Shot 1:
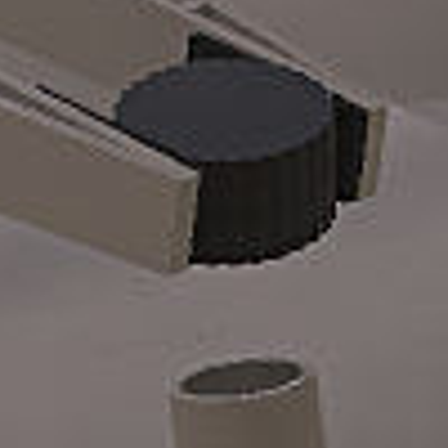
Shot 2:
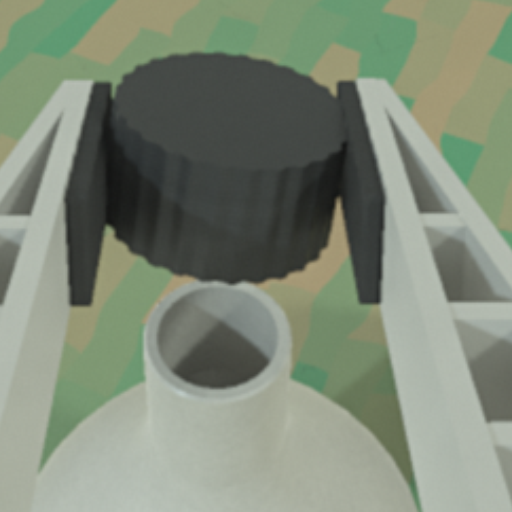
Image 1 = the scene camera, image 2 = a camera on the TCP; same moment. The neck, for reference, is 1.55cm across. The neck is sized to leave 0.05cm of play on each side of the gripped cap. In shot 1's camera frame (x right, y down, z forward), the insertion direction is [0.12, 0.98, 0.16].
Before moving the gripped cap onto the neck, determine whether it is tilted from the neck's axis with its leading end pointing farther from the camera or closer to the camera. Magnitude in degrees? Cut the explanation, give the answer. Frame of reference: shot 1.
16.0° farther
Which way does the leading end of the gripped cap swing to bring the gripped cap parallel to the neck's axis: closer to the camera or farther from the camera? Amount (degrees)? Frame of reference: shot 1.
16.0° closer
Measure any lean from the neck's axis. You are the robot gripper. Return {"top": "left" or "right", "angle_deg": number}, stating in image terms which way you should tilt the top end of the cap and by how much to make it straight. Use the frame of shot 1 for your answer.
{"top": "left", "angle_deg": 5.1}
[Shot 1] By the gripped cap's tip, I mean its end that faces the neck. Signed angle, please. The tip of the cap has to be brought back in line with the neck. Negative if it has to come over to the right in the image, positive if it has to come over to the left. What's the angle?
-5.1°
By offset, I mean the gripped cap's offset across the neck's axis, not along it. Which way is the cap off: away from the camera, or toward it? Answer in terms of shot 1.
toward
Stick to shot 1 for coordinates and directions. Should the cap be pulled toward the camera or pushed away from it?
pushed
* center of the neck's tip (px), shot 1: (241, 378)
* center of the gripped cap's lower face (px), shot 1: (227, 211)
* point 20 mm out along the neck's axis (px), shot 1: (216, 187)
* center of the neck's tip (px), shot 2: (217, 335)
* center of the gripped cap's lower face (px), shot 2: (216, 212)
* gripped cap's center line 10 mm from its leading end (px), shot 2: (231, 122)
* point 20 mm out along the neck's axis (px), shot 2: (216, 204)
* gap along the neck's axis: 18 mm
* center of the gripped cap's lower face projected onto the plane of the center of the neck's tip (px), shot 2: (218, 326)
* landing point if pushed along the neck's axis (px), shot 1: (249, 379)
